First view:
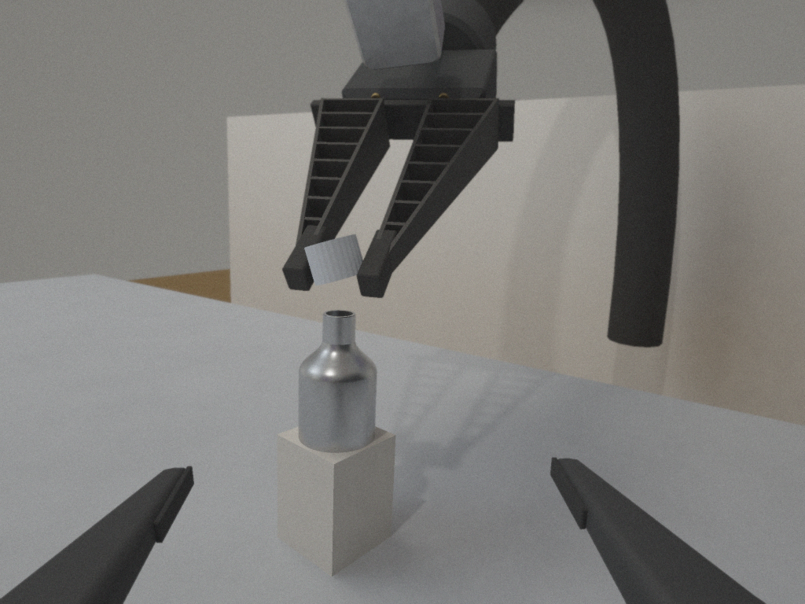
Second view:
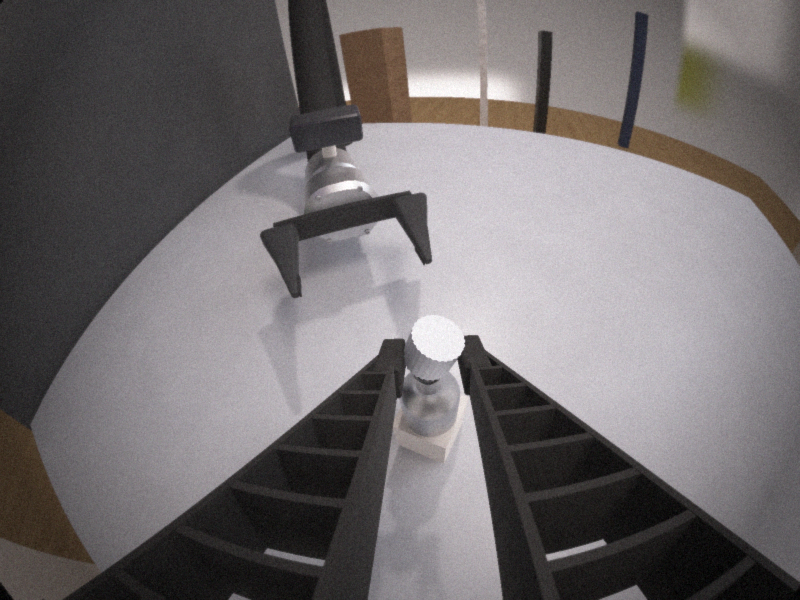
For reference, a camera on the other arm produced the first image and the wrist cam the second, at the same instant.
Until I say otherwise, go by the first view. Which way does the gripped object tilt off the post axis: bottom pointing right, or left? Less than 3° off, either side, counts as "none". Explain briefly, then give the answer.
Bottom at (340, 278)
10 mm back along its center line: (333, 250)
If it were straight, that would be at (341, 250)
The difference has a component of 8.4 px left
At about 2.89 px/mm, that's 8.4 / 2.89 = 2.9 mm
Its top leans asin(2.9 / 10) = 17° that way, so its bottom points right
Answer: Right
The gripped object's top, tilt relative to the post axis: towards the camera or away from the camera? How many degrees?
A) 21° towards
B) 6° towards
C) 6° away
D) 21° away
C
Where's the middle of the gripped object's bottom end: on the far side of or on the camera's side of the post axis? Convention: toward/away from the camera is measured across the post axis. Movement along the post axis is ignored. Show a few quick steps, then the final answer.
The first view: bottom at (340, 278), post at (339, 313)
The second view: bottom at (427, 357), post at (428, 371)
Let g be the gap along the axis, d the offset away from the first view's camera, and s the offset to the right in the first view
s ≈ 0.3 mm
In the first view it looks 12.3 mm out along the axis: 0.97 g + 0.22 d = 12.3
In the second view it looks 5.1 mm out along the axis: 0.46 g - 0.83 d - 0.3 s = 5.1
Solving: g = 12.5 mm, d = 0.7 mm
Answer: Far side
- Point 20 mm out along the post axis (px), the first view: (340, 257)
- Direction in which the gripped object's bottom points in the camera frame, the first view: [0.26, 0.96, 0.12]
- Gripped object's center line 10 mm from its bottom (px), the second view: (435, 343)
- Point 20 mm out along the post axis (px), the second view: (426, 345)
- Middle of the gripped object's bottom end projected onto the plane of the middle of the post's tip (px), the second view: (428, 373)
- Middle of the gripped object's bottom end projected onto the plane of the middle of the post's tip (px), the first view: (340, 312)
